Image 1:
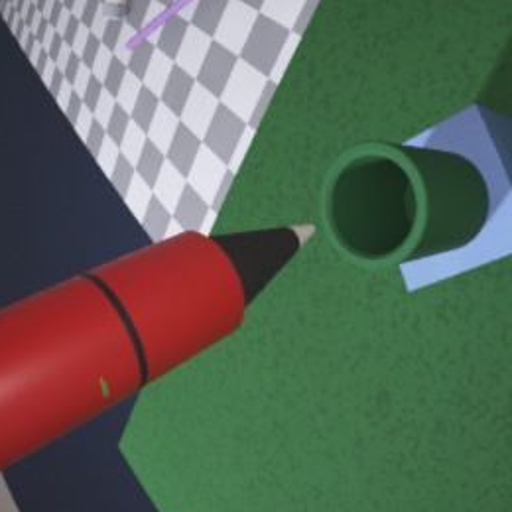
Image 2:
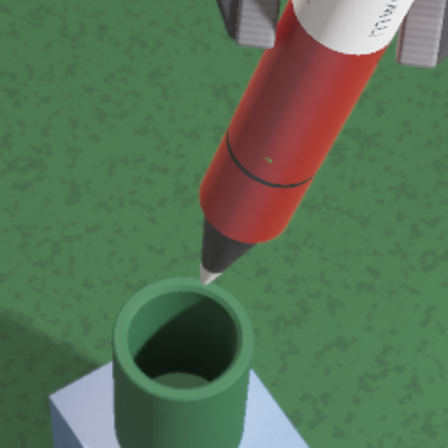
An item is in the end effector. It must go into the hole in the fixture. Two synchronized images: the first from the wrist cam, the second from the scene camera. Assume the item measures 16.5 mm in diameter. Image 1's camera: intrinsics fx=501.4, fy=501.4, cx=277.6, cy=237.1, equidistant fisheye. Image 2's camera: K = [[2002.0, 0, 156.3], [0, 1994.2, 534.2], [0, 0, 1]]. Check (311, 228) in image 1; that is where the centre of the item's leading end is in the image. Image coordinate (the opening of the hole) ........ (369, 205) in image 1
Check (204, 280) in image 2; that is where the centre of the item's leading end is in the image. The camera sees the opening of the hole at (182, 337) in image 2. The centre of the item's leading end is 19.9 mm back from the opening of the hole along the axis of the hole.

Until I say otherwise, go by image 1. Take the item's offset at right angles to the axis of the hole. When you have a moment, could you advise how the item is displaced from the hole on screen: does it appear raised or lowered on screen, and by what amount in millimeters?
Lowered, 3.6 mm
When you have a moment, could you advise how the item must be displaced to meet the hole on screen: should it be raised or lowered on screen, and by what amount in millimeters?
Raised, 3.6 mm
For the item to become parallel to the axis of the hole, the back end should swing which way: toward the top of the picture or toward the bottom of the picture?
up
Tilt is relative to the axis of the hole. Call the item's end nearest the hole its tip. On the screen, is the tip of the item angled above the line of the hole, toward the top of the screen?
Yes
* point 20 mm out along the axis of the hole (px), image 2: (185, 284)
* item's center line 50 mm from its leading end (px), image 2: (288, 118)
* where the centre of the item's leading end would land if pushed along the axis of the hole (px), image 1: (371, 222)
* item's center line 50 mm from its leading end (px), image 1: (58, 358)
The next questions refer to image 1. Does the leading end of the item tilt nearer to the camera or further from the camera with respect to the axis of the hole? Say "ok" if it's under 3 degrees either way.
ok
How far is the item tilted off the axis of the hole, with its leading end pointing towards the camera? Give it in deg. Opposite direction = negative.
1
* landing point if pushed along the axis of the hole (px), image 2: (201, 332)
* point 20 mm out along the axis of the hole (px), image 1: (309, 208)
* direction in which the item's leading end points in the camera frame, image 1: [0.65, -0.32, 0.69]
